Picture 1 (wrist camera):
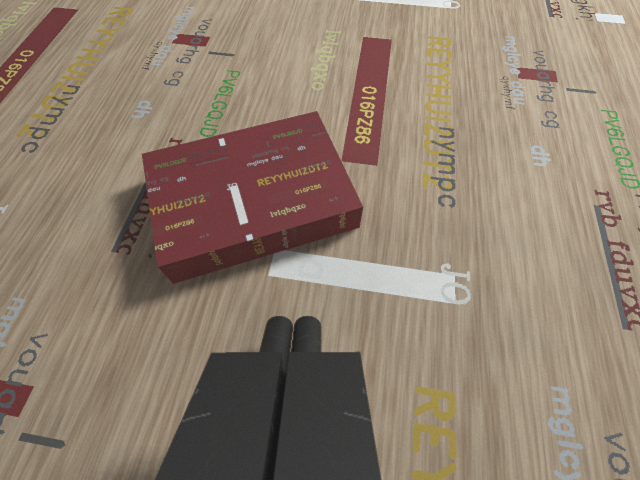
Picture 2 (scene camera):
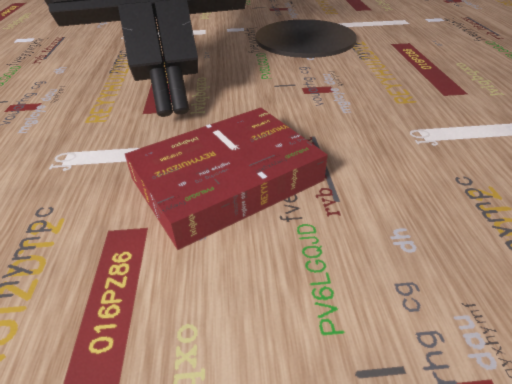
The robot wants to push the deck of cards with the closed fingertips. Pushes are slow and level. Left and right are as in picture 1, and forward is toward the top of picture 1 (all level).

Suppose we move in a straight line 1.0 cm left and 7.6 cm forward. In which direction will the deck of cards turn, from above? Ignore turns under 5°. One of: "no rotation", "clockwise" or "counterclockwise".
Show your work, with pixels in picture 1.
The push goes from (293, 325) to (278, 166).
In picture 1, it goes mostly up.
The center of mass is at (250, 190).
The push's line passes right of the center of mass.
Pushing up, right of the center of mass, turns it counterclockwise.
Answer: counterclockwise
